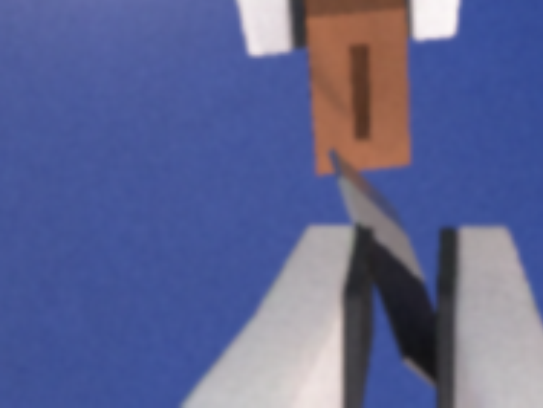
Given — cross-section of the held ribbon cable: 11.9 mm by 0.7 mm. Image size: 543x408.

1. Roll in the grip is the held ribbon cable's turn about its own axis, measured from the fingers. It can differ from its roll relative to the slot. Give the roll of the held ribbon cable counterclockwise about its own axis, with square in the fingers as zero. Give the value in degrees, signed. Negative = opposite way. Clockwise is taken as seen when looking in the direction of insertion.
32

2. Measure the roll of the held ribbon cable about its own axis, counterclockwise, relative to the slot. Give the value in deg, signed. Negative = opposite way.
32

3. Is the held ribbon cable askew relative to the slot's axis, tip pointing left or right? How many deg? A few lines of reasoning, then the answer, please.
Tip at (362, 180)
20 mm back along its center line: (420, 337)
If it were straight, that would be at (381, 346)
The difference has a component of 40.1 px right
At about 11.2 px/mm, that's 40.1 / 11.2 = 3.6 mm
Its back end leans asin(3.6 / 20) = 10° that way, so its tip points left
=> 10° left

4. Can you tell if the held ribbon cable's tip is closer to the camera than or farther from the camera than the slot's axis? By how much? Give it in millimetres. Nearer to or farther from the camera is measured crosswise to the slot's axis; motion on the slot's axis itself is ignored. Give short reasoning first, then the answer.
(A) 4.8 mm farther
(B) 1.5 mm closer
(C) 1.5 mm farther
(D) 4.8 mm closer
Tip at (362, 180), slot at (360, 94)
Gap along the axis ≈ 7.4 mm
Pushed straight in, it lands at (356, 129)
Its miss has a component of 34.2 px farther from the camera
Scale that way ≈ 7.19 px/mm
Offset = 34.2 / 7.19 = 4.8 mm
=> A
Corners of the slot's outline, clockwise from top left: (349, 47), (366, 45), (370, 139), (354, 141)
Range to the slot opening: 15.3 cm
